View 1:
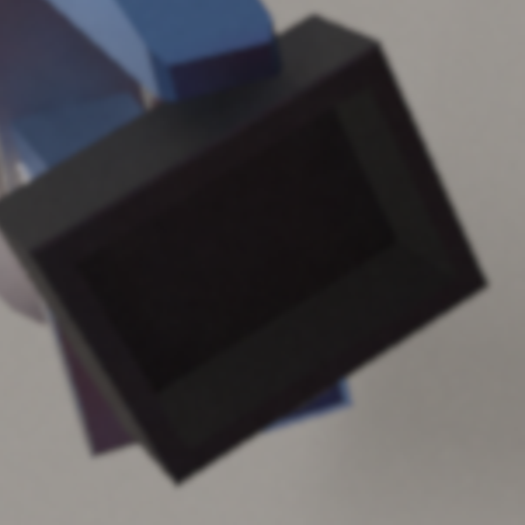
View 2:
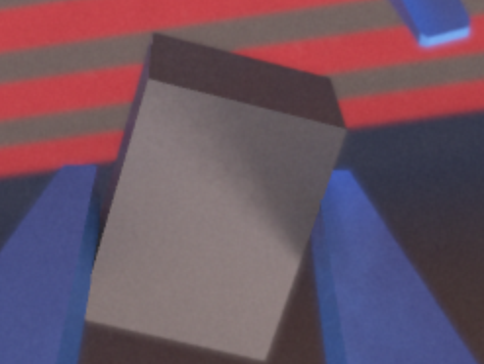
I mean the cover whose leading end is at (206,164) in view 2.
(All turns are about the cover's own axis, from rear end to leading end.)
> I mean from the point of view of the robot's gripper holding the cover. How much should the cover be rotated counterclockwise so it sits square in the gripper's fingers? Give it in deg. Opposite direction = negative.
+14.8
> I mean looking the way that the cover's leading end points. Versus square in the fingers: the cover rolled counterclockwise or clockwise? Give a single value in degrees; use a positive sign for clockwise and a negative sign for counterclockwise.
+14.8
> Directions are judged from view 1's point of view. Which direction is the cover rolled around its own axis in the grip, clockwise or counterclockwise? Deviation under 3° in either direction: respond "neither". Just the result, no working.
Counterclockwise
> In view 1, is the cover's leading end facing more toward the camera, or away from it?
Toward
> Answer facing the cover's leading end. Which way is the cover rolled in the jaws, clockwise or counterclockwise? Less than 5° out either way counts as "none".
Counterclockwise
